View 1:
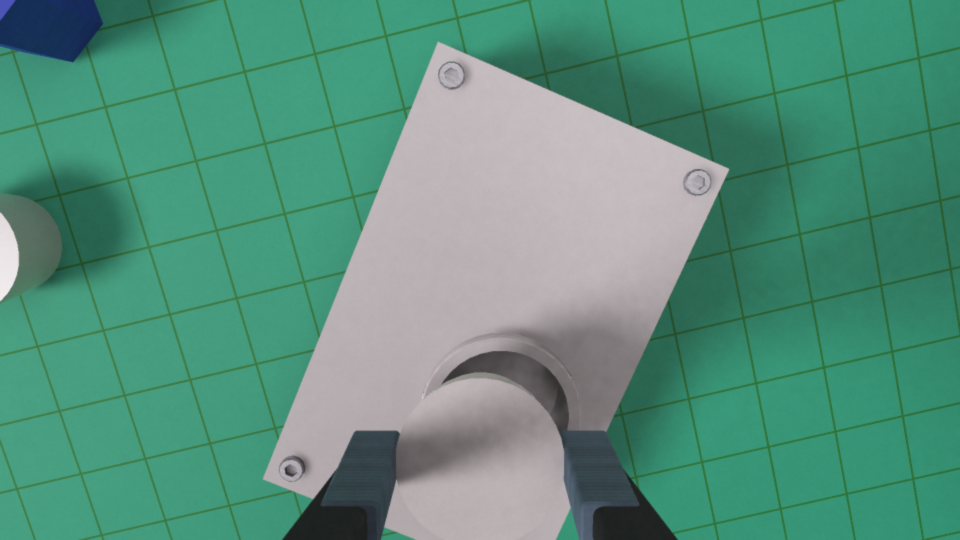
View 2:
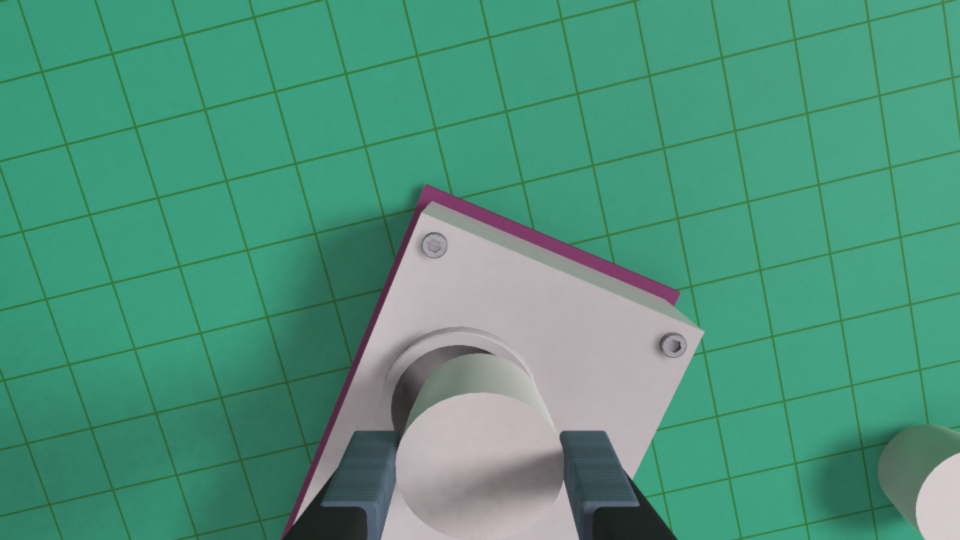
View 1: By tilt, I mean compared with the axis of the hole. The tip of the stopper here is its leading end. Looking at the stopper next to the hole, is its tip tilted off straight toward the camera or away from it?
Its tip is tilted off away from the camera.
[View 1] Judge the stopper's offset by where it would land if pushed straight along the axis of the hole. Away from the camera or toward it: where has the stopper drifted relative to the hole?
Away from it
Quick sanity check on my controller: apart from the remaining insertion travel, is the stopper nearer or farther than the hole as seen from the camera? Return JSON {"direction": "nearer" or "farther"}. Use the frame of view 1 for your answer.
{"direction": "farther"}
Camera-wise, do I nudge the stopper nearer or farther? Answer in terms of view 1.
nearer
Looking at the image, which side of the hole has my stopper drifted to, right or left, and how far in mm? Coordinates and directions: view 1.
Left, 4 mm
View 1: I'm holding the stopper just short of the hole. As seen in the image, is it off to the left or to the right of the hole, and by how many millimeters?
To the left, 4 mm
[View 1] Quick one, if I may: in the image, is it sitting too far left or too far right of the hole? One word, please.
left
